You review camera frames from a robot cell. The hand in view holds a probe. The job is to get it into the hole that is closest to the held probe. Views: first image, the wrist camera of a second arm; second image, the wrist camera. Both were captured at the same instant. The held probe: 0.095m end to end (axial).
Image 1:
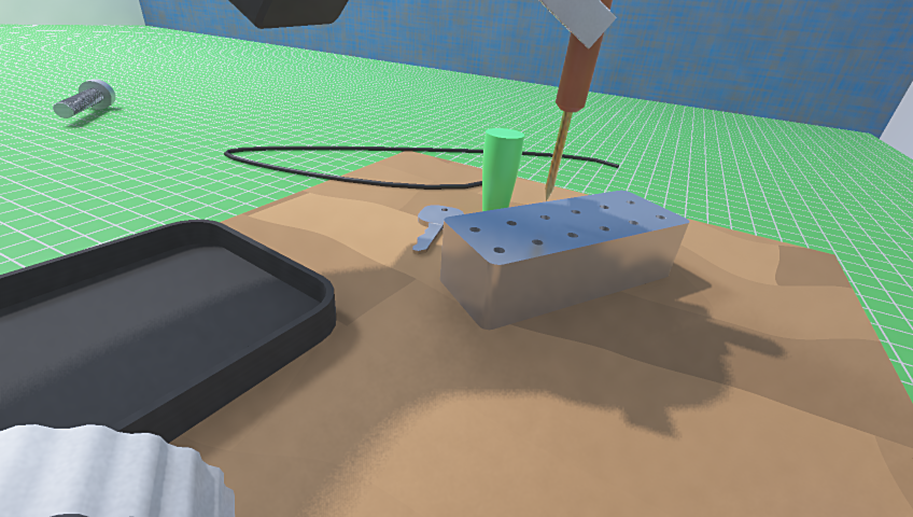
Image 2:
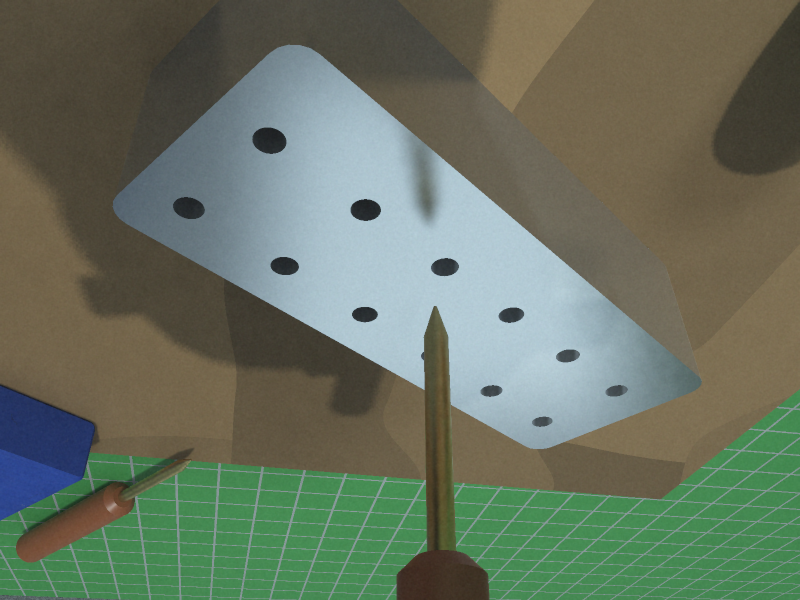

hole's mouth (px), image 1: (545, 217)
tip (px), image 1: (546, 200)
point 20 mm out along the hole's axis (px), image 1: (554, 170)
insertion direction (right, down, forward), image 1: [-0.08, 0.86, 0.51]
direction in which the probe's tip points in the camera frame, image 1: [-0.11, 0.83, 0.54]
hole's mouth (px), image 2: (444, 267)
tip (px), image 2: (435, 306)
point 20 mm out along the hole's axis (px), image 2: (454, 382)
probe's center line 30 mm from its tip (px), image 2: (440, 514)
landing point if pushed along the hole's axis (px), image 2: (432, 263)
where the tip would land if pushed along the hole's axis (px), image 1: (542, 218)
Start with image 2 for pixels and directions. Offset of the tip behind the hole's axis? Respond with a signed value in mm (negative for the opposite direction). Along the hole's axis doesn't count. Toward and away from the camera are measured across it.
-1.0
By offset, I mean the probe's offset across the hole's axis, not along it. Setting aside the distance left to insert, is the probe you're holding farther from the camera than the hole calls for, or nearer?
Nearer
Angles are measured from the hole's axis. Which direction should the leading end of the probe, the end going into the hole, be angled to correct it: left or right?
left
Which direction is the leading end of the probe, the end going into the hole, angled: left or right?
right
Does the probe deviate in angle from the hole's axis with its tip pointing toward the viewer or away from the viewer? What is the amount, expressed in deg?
toward, 2°
